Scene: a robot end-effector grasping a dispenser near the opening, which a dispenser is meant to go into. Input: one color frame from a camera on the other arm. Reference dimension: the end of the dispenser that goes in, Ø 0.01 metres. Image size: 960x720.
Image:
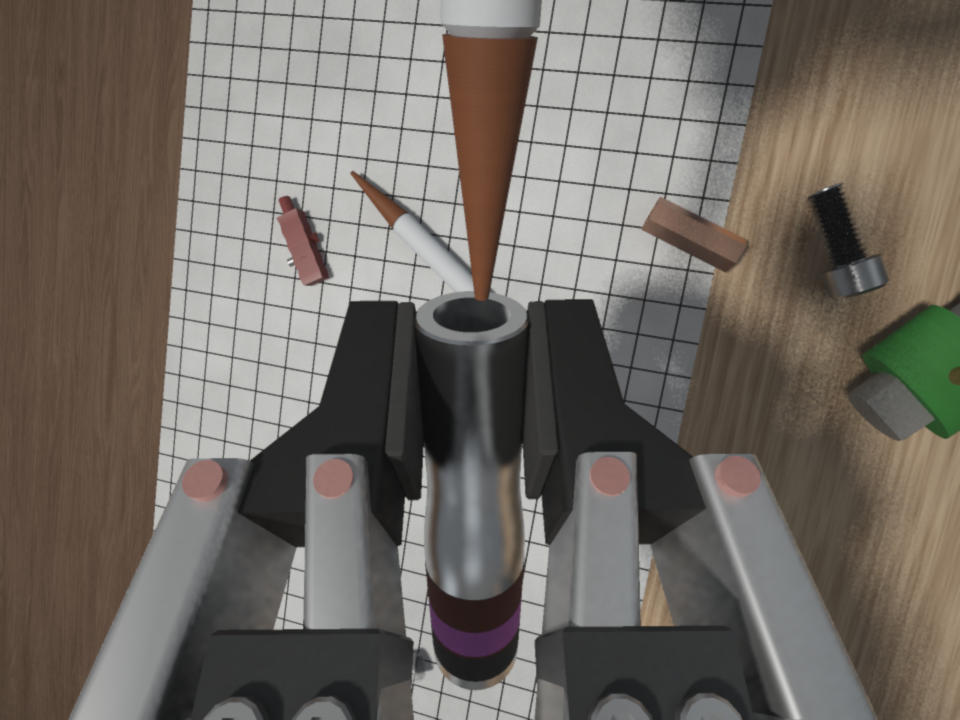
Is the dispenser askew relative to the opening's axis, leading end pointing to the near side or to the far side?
Far side
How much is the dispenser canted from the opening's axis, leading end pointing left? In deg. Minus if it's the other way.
2
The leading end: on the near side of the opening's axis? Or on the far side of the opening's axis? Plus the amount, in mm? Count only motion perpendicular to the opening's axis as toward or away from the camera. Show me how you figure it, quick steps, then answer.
Leading end at (481, 297), opening at (471, 313)
Gap along the axis ≈ 3.6 mm
Pushed straight in, it lands at (481, 320)
Its miss has a component of 6.3 px to the near side
Scale that way ≈ 3.15 px/mm
Offset = 6.3 / 3.15 = 2.0 mm
So: Near side, 2.0 mm
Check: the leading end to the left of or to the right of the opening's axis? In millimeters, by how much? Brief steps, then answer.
Leading end at (481, 297), opening at (471, 313)
Gap along the axis ≈ 3.6 mm
Pushed straight in, it lands at (481, 320)
Its miss has a component of 10.2 px right
Scale that way ≈ 6.88 px/mm
Offset = 10.2 / 6.88 = 1.5 mm
So: Right, 1.5 mm
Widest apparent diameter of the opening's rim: 77 px
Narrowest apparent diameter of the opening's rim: 35 px
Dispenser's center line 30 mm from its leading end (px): (489, 42)
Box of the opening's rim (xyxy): [432, 297, 510, 332]
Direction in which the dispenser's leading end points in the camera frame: [-0.02, 0.81, 0.59]
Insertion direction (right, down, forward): [0.01, 0.84, 0.54]
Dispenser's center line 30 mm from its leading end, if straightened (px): (481, 42)
